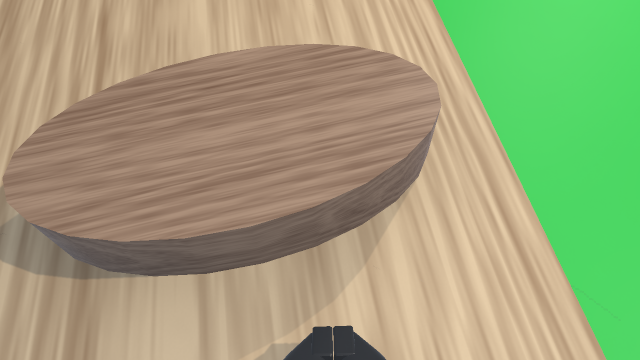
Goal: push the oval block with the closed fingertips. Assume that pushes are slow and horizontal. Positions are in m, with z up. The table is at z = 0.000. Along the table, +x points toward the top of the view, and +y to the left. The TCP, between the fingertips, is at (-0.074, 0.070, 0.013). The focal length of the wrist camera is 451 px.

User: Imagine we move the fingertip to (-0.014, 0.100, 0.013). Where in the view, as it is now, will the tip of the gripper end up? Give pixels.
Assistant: (251, 182)

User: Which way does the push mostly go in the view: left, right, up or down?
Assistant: up

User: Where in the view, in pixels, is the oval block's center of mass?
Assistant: (238, 153)

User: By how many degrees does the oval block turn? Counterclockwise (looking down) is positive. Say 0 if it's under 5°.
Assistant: 0
